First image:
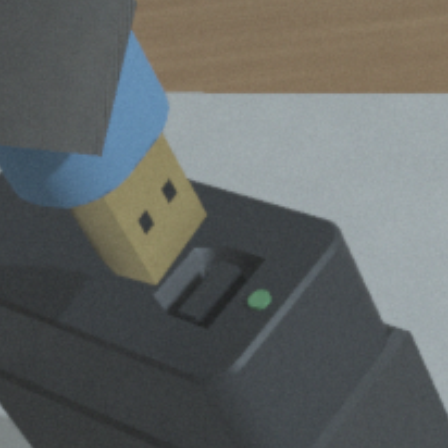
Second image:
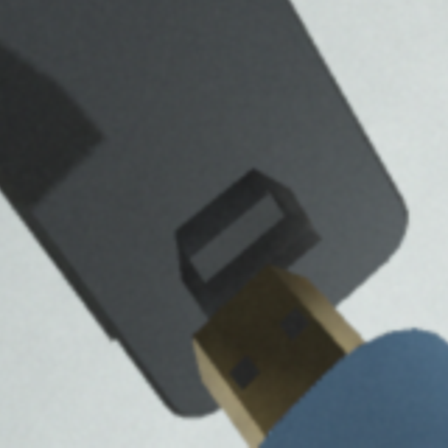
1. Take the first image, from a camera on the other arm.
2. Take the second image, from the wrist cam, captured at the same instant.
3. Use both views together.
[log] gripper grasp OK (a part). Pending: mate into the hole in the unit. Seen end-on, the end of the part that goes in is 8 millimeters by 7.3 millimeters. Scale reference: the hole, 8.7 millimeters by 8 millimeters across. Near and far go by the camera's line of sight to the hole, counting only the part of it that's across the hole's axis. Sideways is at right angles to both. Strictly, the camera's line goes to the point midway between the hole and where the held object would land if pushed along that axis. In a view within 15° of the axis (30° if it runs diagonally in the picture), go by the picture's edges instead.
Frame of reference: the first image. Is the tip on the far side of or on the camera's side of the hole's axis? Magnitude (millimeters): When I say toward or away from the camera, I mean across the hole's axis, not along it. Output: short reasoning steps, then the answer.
The first image: tip at [150, 243], hole at [205, 282]
The second image: tip at [260, 333], hole at [242, 242]
Let g be the gap along the axis, d the offset away from the first image's camera, and s the offset to the right in the first image
s ≈ -2.4 mm
In the first image it looks 5.2 mm out along the axis: 0.76 g + 0.65 d + 0.01 s = 5.2
In the second image it looks 4.5 mm out along the axis: 0.58 g - 0.65 d + 0.5 s = 4.5
Solving: g = 8.2 mm, d = -1.5 mm
Final answer: 1.5 mm to the camera's side

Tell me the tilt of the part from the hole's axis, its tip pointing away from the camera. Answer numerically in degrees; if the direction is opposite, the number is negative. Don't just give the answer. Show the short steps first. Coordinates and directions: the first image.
If it were straight, the part would be seen about 52° from end-on
It's seen about 49° from end-on
Its tail end leans 52 - 49 = 3° towards the camera, so its tip points away from the camera
Final answer: 3

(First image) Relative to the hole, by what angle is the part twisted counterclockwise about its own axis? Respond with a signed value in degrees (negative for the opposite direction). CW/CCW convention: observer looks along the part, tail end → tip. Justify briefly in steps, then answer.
Across its tip, its midline runs from [124, 278] to [175, 209]
Matched to the hole, that would run from [121, 277] to [178, 210]
So it's rolled about 6° counterclockwise
Final answer: 6

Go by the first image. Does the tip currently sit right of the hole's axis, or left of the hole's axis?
Left
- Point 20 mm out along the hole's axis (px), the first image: [114, 120]
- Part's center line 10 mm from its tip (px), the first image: [103, 163]
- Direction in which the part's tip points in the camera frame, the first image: [0.27, 0.70, 0.66]
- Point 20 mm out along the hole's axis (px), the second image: [395, 395]
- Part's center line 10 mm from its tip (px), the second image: [337, 429]
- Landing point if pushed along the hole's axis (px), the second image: [207, 274]
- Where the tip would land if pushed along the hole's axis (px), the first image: [186, 305]

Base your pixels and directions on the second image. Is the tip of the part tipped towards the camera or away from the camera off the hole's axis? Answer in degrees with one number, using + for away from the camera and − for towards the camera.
-2

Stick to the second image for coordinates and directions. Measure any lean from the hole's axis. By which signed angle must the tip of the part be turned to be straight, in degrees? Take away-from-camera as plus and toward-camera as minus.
+2°
